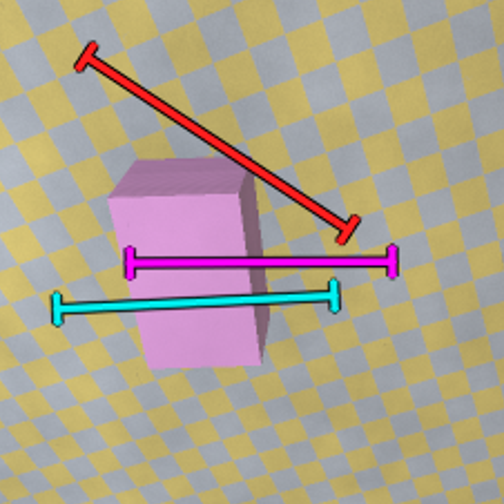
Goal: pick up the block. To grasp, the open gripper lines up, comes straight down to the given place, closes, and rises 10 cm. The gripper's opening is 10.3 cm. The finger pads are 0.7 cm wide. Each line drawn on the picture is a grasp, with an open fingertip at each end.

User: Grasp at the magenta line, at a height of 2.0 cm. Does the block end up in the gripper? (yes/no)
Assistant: yes
